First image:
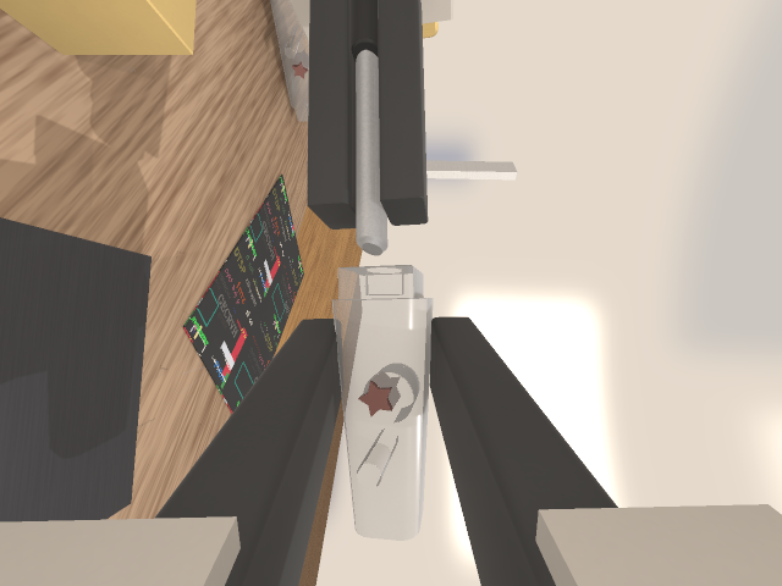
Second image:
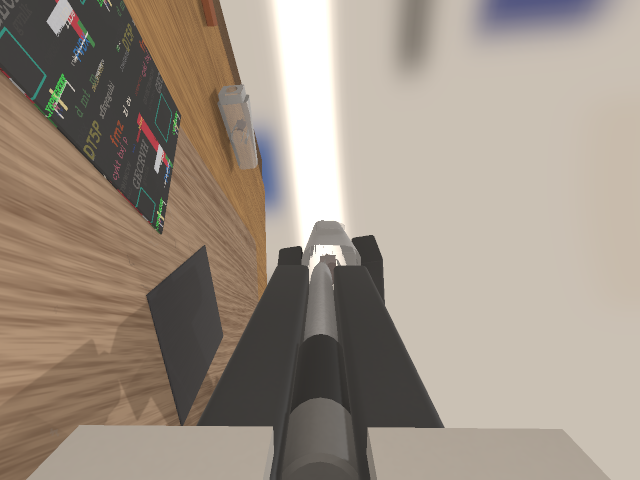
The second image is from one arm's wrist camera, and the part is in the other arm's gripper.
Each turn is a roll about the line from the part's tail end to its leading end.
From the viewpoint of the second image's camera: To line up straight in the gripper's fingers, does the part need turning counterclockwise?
yes

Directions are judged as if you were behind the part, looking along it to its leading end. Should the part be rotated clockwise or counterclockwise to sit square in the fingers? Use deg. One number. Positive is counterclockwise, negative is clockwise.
-11
